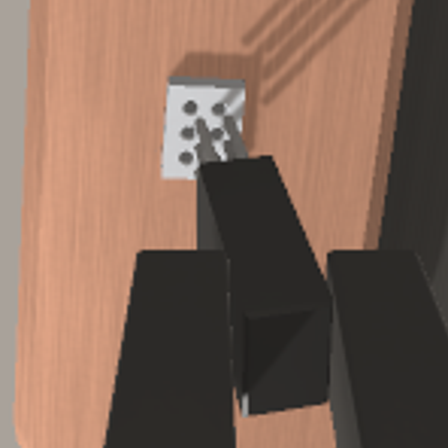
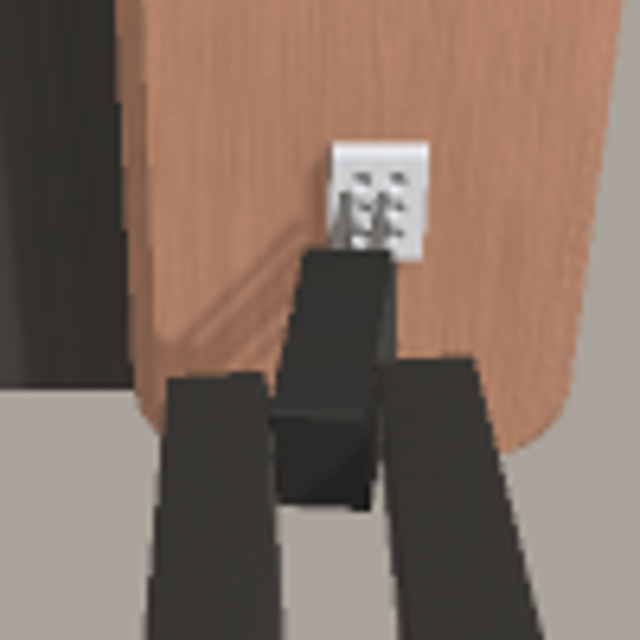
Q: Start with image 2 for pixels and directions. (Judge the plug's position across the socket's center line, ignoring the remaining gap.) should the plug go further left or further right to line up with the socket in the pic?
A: further right

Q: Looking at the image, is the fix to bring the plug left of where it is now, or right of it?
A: The fix is to bring it right.

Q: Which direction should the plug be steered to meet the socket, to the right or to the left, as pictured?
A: It should be steered to the right.

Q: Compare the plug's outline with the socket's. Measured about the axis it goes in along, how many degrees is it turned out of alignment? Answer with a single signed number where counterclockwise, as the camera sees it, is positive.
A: +4 degrees

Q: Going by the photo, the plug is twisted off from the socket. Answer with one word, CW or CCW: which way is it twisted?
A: CCW

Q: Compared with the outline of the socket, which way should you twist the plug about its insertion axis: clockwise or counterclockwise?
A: Twist it clockwise.

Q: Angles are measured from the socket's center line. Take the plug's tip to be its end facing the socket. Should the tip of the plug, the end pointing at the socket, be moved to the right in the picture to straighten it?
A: No

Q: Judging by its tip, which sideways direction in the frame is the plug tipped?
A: Right

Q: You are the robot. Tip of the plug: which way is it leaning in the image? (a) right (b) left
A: a

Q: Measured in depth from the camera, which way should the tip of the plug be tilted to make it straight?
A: Toward the camera

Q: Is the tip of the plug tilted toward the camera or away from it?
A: away
